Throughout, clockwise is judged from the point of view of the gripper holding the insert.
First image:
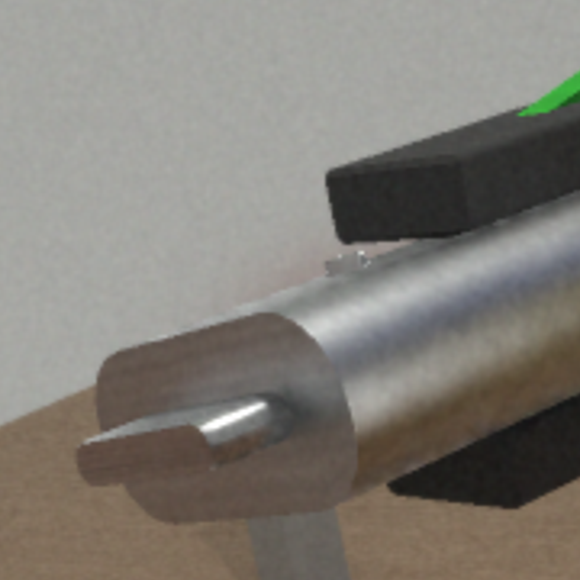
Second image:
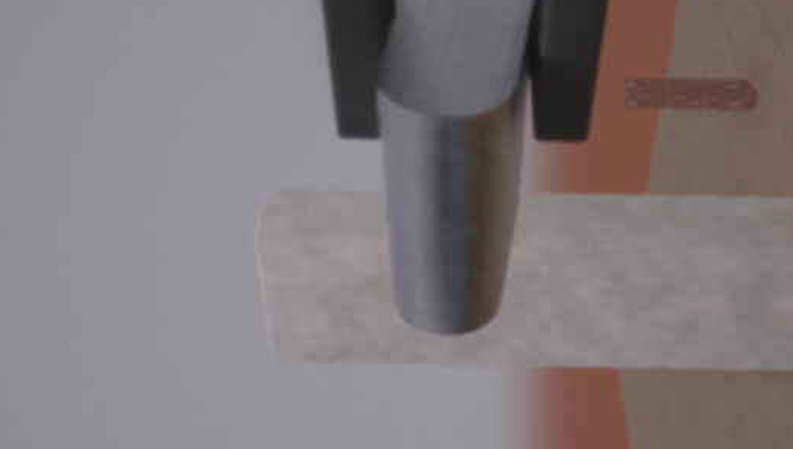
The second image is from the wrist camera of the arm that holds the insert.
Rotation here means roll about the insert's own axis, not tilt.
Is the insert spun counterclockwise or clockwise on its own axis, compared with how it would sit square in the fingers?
Clockwise
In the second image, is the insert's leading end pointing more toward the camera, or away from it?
Away
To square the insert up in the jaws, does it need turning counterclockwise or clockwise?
Counterclockwise
